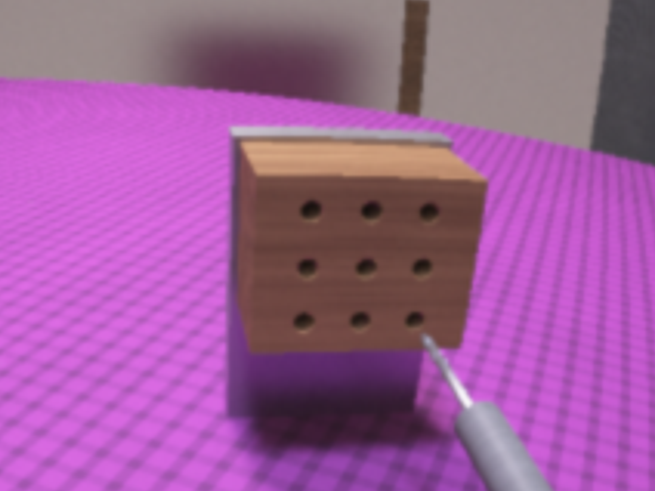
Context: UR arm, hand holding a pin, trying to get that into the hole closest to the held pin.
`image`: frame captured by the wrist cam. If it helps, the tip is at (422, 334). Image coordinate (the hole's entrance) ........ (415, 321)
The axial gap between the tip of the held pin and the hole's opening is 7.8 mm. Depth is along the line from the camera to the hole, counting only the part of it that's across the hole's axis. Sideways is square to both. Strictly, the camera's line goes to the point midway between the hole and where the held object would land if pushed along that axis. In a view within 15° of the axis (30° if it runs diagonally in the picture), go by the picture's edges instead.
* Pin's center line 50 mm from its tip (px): (500, 459)
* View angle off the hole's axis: 32.9°
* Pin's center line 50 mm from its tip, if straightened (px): (499, 458)
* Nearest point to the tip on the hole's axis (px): (424, 336)
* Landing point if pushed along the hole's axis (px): (412, 319)
